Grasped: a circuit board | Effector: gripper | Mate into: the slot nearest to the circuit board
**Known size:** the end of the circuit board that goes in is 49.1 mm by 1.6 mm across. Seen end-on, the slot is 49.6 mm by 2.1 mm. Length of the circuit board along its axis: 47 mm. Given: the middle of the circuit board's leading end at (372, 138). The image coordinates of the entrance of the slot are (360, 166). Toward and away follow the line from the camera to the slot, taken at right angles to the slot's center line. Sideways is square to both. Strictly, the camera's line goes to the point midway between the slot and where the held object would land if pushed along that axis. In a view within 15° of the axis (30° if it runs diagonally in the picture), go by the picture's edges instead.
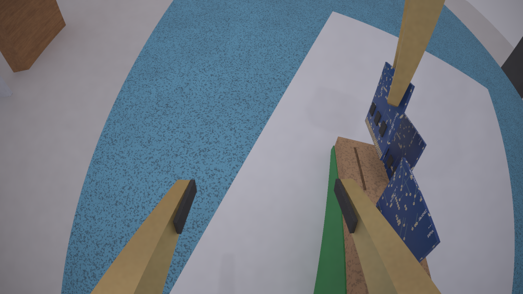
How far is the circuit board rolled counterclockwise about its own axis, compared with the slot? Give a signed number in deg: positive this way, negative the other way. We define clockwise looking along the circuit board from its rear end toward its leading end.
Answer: 0
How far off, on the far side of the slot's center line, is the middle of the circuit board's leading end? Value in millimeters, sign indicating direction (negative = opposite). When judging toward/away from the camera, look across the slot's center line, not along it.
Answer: -0.2
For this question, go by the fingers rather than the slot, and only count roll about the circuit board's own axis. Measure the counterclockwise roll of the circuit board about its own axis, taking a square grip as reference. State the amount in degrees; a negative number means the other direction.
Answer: 18
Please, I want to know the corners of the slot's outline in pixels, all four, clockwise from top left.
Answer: (353, 146), (356, 147), (367, 190), (364, 189)
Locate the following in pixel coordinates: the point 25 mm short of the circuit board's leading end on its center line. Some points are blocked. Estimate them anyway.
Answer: (386, 104)
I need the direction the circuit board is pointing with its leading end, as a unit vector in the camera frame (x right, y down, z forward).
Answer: [-0.14, 0.81, 0.57]
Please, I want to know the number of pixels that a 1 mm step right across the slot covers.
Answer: 1.4
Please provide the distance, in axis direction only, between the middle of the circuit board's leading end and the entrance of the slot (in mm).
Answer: 23.7 mm
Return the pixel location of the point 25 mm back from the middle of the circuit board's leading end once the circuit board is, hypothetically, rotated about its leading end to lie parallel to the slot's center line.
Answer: (386, 105)
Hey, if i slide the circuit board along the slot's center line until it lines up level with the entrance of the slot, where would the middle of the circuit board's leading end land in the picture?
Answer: (360, 166)
